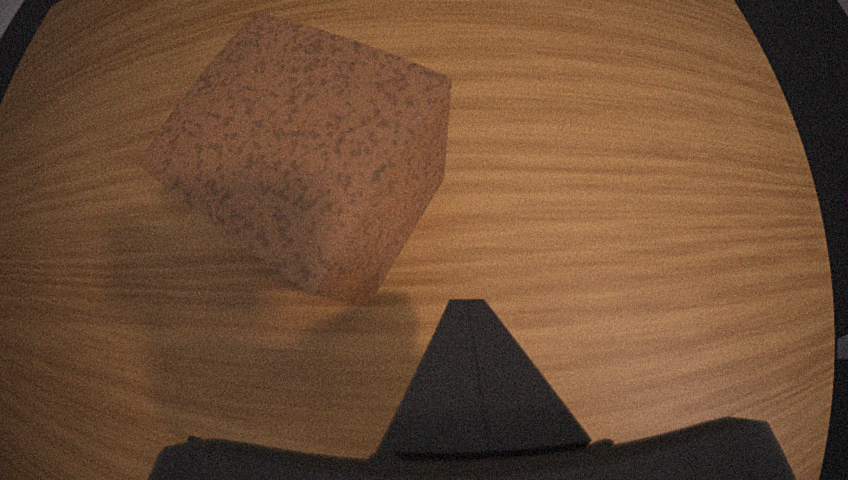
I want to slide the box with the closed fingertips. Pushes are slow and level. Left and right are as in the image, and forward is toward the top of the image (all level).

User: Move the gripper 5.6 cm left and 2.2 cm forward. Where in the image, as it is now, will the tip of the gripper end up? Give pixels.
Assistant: [291, 243]

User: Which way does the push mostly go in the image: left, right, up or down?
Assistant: left

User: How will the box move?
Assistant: It slides, and turns clockwise by about 25° (seen from above).

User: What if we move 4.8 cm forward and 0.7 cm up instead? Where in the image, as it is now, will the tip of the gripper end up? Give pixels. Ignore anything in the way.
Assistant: [463, 156]

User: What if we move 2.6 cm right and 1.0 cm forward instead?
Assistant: [546, 280]

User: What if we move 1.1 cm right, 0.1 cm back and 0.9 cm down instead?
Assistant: [495, 315]

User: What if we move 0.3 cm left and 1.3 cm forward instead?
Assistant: [455, 272]

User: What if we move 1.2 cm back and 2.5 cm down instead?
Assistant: [459, 346]
